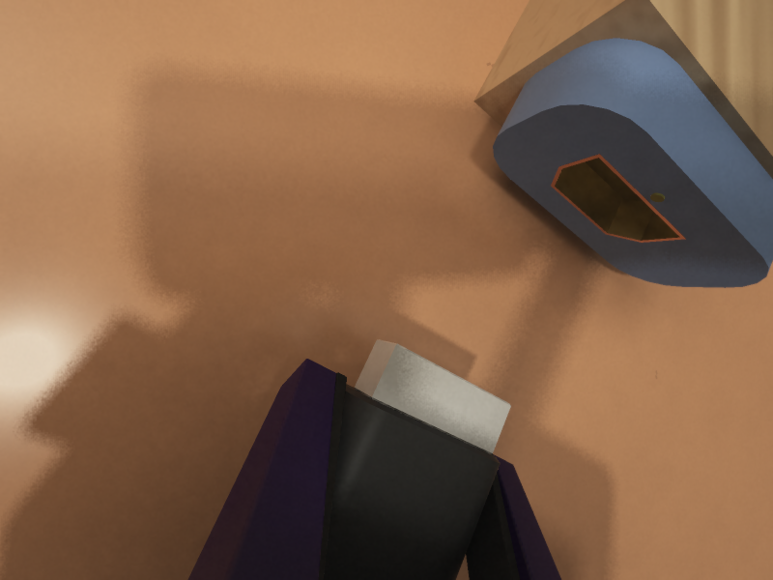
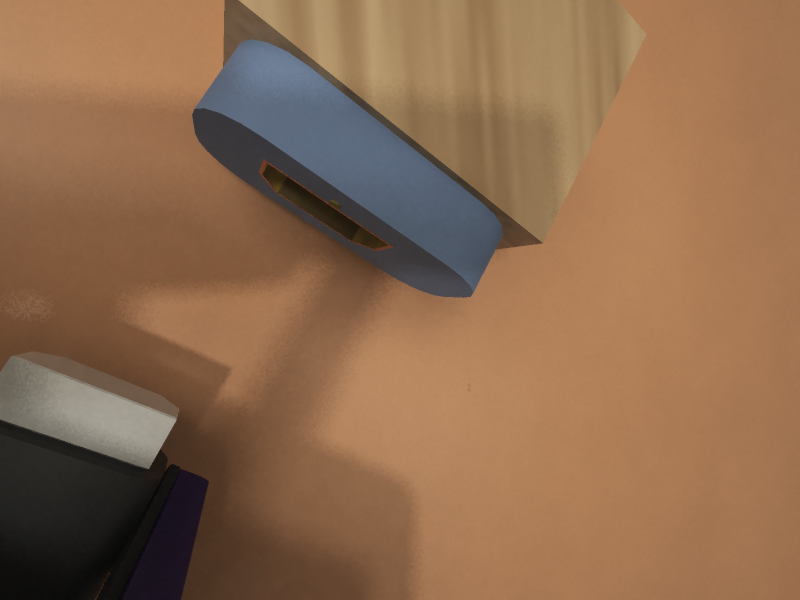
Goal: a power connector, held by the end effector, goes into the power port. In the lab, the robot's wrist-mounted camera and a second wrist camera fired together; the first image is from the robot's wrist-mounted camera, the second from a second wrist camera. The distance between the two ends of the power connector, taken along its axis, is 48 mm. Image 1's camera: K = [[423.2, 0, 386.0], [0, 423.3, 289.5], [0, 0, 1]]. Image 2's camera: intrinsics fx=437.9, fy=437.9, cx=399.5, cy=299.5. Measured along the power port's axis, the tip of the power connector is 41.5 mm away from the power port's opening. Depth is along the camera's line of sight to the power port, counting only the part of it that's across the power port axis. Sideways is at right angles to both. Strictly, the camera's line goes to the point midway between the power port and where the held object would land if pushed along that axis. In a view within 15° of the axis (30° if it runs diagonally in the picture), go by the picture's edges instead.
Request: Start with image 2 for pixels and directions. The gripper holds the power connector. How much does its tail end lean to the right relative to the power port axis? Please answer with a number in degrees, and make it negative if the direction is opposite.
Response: 2
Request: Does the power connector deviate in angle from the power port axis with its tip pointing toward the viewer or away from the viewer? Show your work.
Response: If it were straight, the power connector would be seen about 105° from end-on
It's seen about 101° from end-on
Its tail end leans 105 - 101 = 4° toward the viewer, so its tip points away from the viewer
=> away
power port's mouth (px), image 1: (609, 205)
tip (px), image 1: (437, 369)
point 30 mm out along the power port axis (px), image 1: (542, 350)
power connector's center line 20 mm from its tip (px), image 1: (385, 489)
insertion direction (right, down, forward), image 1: [0.47, -0.87, 0.17]
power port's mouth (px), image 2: (323, 212)
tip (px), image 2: (108, 382)
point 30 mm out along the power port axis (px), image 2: (232, 363)
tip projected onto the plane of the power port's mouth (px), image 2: (247, 168)
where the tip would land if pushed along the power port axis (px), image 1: (541, 163)
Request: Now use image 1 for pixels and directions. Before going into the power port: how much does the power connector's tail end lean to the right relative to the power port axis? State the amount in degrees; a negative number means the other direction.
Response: 3
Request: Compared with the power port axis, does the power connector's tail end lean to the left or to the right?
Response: right
